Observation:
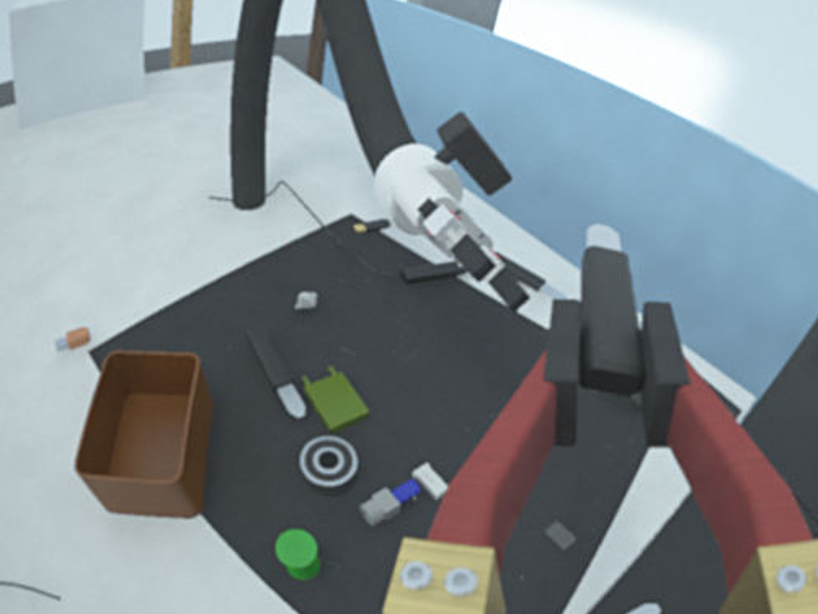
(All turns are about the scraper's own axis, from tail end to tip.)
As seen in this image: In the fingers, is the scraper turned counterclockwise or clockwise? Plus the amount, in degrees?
12 degrees clockwise
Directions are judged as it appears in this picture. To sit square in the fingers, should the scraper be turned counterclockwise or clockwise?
counterclockwise
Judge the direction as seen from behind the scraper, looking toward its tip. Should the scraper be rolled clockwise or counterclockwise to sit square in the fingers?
counterclockwise
